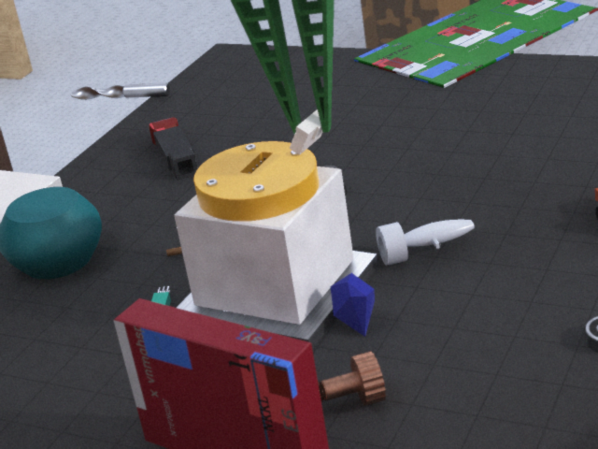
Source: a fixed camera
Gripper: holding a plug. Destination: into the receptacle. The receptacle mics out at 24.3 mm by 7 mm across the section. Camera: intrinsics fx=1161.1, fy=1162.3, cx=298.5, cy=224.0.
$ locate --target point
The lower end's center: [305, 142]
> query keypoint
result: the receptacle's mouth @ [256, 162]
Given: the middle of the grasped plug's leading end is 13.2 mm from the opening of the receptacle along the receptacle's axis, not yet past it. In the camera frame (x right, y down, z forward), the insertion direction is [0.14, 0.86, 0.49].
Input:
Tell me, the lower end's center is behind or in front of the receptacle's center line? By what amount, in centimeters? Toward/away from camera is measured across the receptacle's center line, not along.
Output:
in front, 1.33 cm

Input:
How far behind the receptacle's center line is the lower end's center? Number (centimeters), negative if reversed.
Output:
-1.33

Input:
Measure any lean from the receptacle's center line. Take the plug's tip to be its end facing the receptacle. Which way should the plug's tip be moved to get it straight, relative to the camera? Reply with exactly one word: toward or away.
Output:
toward

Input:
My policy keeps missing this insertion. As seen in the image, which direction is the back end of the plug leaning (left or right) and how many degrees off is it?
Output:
Right, 25 degrees

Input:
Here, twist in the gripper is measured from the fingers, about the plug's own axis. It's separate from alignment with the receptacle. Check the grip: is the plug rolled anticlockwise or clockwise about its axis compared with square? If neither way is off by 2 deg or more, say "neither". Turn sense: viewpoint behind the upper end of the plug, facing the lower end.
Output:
clockwise

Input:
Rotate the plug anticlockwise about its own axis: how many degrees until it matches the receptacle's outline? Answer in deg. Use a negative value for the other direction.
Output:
1
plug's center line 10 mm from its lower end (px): [311, 127]
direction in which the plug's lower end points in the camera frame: [-0.31, 0.72, 0.62]
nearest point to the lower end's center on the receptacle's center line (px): [252, 140]
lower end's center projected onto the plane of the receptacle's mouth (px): [308, 165]
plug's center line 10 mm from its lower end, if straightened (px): [302, 124]
